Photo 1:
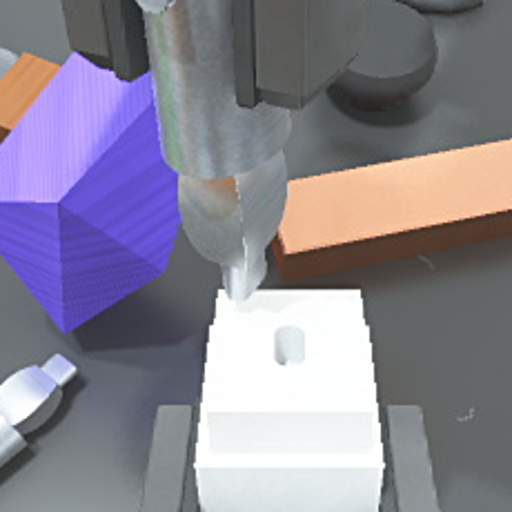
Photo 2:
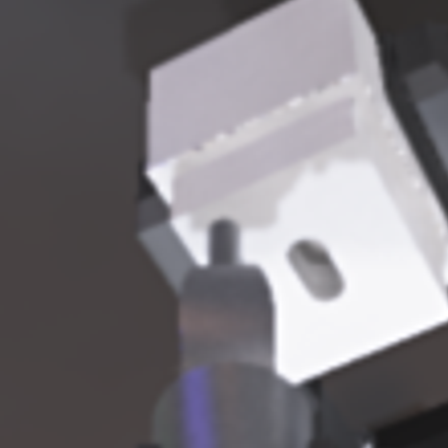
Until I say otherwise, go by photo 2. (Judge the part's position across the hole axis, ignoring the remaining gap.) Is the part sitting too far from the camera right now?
No

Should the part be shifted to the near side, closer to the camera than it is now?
No

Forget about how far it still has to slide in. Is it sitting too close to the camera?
Yes

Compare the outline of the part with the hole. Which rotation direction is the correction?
Counterclockwise

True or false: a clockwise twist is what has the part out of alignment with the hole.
True

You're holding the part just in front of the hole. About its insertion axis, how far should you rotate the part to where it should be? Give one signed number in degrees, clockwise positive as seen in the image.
-27°

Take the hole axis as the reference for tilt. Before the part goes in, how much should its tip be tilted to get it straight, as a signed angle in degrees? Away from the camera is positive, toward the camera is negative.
+8°

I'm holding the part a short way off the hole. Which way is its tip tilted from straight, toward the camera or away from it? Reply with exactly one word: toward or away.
toward

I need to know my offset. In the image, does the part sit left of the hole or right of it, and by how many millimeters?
Left of it, 7.5 mm

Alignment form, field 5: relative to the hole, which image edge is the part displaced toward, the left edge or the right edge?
Left edge
